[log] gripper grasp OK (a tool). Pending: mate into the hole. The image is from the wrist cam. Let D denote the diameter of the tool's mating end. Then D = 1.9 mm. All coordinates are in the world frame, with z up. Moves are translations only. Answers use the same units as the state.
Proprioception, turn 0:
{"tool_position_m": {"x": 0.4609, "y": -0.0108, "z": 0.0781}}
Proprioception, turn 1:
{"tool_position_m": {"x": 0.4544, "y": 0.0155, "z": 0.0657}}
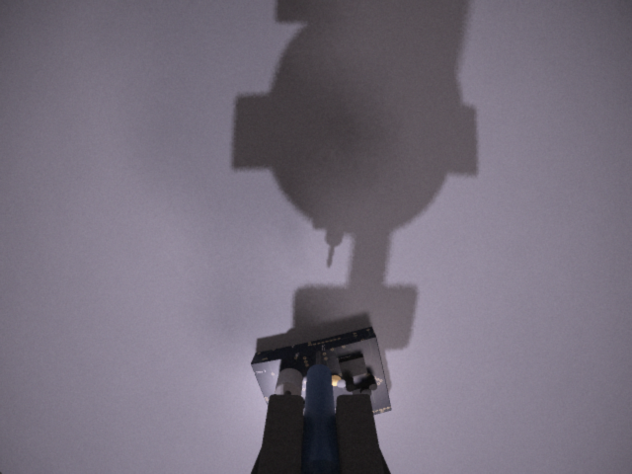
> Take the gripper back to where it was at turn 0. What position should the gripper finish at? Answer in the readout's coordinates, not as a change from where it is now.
{"x": 0.4609, "y": -0.0108, "z": 0.0781}
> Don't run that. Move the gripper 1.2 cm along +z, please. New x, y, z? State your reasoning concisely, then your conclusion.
Now at {"x": 0.4544, "y": 0.0155, "z": 0.0657}
Move by {"x": 0.0000, "y": 0.0000, "z": 0.0120}
x: 0.4544 + 0.0000 = 0.4544
y: 0.0155 + 0.0000 = 0.0155
z: 0.0657 + 0.0120 = 0.0777
Final answer: {"x": 0.4544, "y": 0.0155, "z": 0.0777}
